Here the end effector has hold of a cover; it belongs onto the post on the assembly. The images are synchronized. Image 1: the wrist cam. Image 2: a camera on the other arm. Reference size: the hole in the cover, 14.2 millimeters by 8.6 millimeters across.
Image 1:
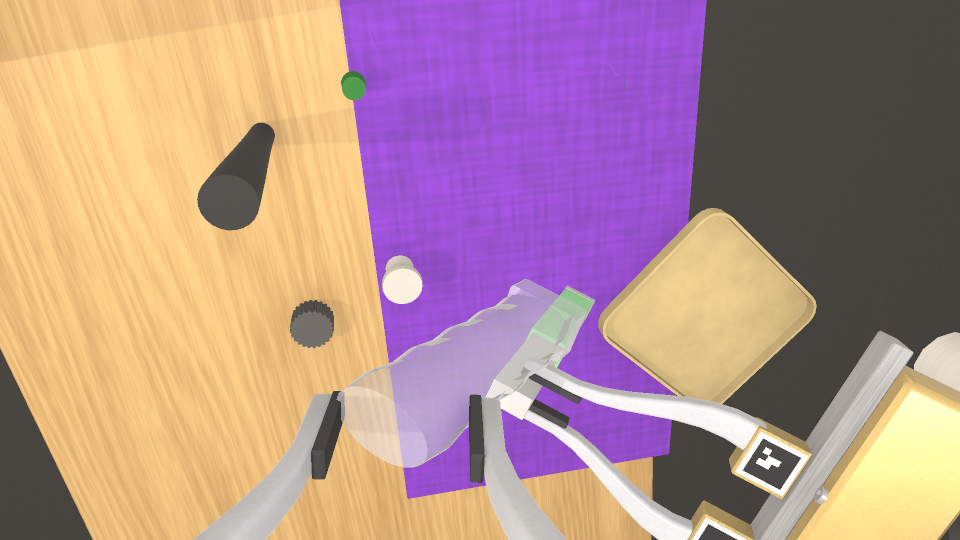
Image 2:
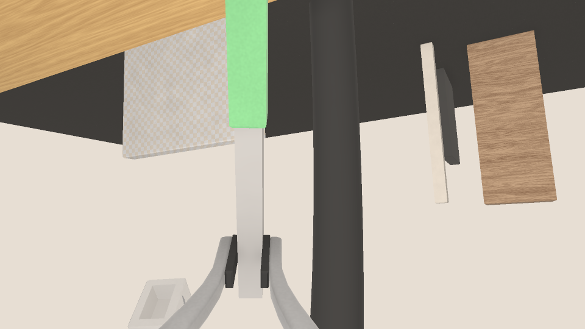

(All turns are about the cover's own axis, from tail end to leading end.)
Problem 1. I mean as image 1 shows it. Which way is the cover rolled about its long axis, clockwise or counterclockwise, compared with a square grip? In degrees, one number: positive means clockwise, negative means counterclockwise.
17
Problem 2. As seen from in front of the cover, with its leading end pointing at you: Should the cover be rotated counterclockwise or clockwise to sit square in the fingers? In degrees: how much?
Clockwise, 17°
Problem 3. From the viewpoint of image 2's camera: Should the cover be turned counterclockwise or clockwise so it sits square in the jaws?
Clockwise
